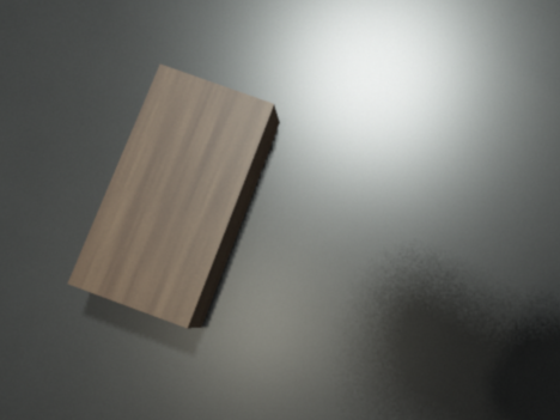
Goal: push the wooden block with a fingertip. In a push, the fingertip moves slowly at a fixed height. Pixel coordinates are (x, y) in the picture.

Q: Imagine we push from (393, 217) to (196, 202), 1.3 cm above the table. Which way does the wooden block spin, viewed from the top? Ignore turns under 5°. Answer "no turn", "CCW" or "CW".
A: no turn
